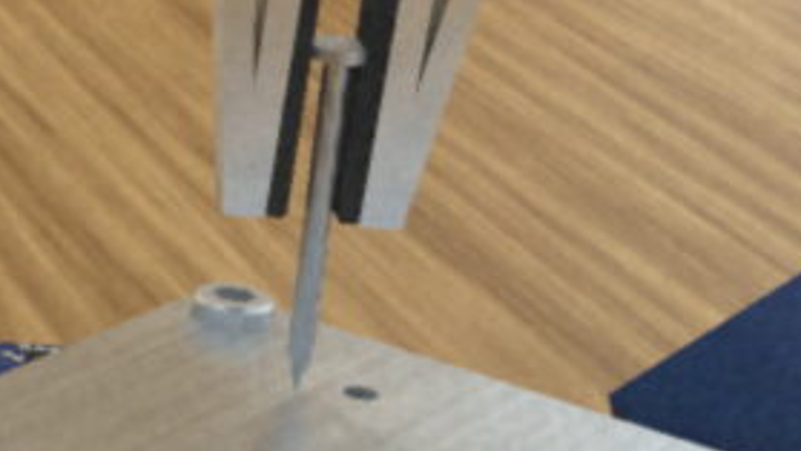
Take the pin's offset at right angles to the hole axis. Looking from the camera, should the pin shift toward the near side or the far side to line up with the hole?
Far side

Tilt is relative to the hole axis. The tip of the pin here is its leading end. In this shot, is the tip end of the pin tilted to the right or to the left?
It's tilted to the right.

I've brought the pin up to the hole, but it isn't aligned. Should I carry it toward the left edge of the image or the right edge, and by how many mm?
The right edge, 5 mm

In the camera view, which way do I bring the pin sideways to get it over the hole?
To the right
